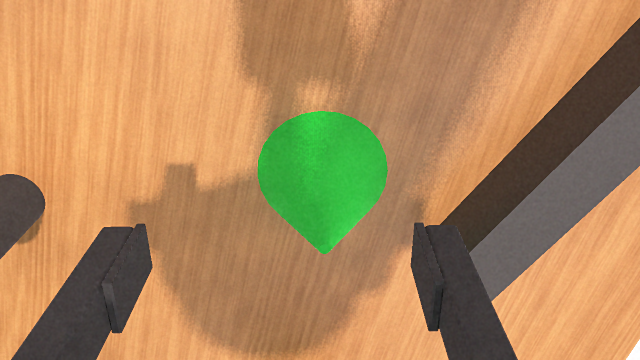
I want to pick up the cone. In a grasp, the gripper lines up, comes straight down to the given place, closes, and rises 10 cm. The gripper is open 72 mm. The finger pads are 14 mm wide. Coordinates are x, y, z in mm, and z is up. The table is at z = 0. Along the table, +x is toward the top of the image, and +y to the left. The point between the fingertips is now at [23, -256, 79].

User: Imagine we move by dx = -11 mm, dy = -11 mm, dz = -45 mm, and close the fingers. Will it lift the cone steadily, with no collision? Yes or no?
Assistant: Yes

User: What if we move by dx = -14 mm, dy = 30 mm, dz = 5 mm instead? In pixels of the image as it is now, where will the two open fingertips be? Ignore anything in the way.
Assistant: [43, 298] and [304, 297]

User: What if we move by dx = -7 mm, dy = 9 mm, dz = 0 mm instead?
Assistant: [121, 265] and [378, 264]
